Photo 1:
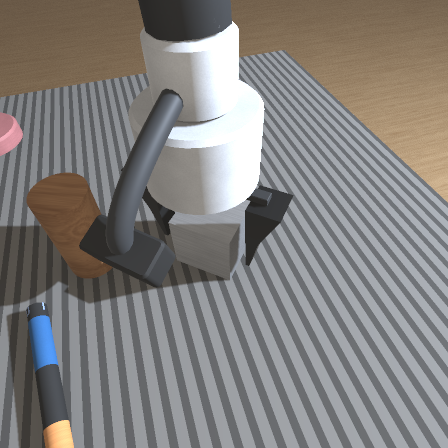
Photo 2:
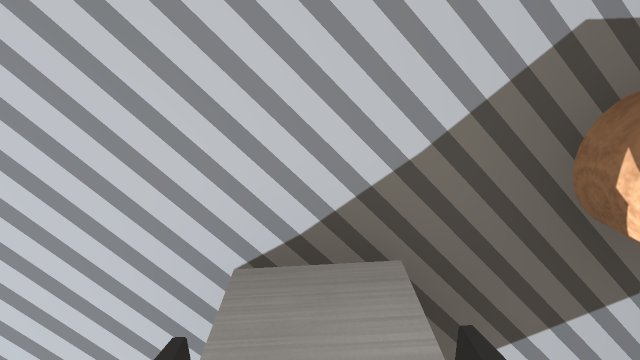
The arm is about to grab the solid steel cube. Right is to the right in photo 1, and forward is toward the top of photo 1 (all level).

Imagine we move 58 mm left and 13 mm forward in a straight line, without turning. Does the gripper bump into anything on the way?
Yes.
